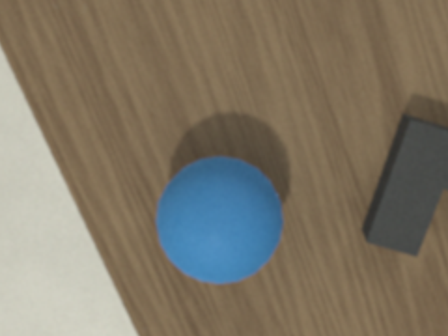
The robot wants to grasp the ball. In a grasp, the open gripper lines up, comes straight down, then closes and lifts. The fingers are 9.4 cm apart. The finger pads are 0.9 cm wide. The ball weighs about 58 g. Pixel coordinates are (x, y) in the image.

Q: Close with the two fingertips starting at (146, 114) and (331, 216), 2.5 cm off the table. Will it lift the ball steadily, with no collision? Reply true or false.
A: false
